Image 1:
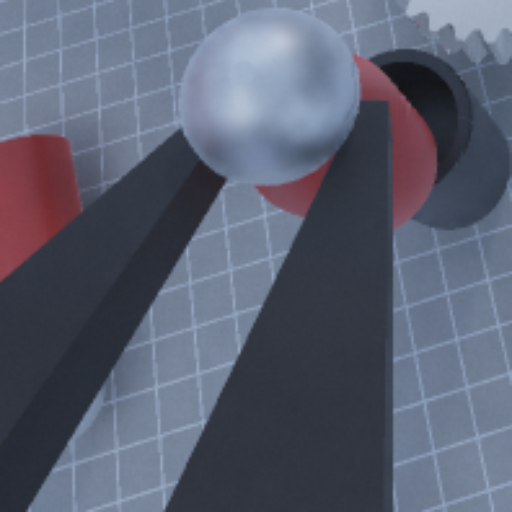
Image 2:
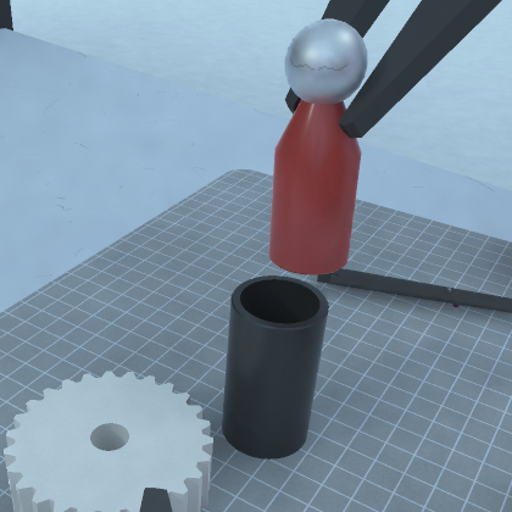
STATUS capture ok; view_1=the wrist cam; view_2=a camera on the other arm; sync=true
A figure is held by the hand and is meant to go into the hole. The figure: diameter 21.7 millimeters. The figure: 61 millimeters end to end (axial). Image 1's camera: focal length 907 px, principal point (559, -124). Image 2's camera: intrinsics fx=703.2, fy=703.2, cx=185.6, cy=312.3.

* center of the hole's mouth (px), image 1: (397, 122)
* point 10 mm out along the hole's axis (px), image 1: (382, 110)
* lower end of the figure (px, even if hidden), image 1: (372, 165)
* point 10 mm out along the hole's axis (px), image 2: (283, 269)
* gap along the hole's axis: 11.0 mm

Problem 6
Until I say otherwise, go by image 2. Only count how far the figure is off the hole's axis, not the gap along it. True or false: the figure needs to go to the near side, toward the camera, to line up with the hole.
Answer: True
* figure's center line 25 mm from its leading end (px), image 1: (332, 137)
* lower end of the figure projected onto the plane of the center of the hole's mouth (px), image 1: (389, 175)
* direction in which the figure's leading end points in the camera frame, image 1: [0.03, 0.44, 0.90]
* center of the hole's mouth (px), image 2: (279, 300)
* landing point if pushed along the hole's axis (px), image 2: (303, 290)

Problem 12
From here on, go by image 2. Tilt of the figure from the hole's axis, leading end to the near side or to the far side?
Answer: near side

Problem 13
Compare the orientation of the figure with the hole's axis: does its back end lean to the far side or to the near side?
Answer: far side

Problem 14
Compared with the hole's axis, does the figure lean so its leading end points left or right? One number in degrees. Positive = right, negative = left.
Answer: 3

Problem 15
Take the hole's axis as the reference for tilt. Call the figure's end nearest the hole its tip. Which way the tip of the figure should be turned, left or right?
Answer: It should be turned to the left.
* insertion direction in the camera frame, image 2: [-0.03, 0.82, 0.57]
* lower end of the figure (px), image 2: (308, 257)

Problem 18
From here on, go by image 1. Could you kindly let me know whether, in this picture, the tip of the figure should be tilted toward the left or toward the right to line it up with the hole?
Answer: The tip should be tilted toward the right.

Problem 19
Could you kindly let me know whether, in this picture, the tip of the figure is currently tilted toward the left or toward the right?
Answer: The tip is tilted toward the left.
